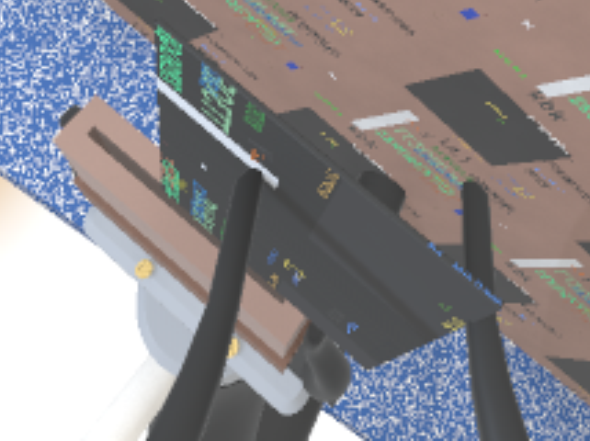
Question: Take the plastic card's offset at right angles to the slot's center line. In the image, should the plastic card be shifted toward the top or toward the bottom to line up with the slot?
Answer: Toward the top
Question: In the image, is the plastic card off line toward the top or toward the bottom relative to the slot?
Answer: Toward the bottom
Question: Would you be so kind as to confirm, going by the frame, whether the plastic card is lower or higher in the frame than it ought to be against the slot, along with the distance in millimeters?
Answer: Lower, 11.5 mm
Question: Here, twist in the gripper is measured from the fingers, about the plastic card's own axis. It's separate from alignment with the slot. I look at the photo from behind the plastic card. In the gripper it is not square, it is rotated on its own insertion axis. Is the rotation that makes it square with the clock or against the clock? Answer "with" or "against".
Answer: against
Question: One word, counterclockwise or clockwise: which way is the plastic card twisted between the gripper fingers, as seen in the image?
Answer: clockwise
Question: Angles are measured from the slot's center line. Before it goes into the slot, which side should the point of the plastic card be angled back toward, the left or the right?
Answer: It should be angled back toward the right.
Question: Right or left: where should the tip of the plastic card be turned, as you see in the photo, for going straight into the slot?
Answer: right
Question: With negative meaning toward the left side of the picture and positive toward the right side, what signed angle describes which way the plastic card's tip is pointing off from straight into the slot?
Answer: -5°
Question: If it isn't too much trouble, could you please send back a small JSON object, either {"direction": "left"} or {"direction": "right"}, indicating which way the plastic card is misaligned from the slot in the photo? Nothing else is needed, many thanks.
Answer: {"direction": "right"}
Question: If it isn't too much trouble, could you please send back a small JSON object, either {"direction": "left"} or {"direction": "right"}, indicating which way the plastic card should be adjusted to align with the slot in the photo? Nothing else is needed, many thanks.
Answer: {"direction": "left"}
